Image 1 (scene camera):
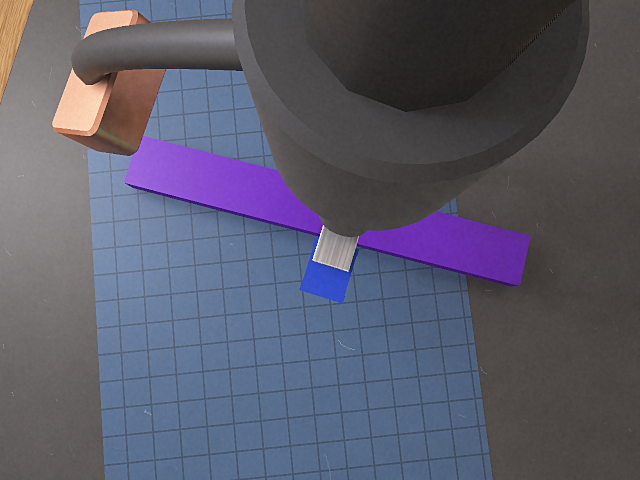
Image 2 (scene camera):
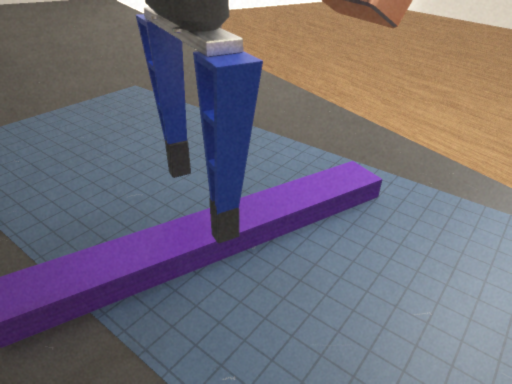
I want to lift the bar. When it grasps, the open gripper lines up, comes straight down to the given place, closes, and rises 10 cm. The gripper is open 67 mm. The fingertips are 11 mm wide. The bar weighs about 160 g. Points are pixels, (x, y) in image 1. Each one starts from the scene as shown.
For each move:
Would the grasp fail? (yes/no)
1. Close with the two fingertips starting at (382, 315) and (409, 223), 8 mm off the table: yes
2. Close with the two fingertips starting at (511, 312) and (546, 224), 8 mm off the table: yes
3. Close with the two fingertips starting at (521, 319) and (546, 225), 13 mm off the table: yes
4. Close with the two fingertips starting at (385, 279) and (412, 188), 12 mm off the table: no
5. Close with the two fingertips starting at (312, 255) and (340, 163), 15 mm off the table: no
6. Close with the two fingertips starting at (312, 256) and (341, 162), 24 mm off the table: yes
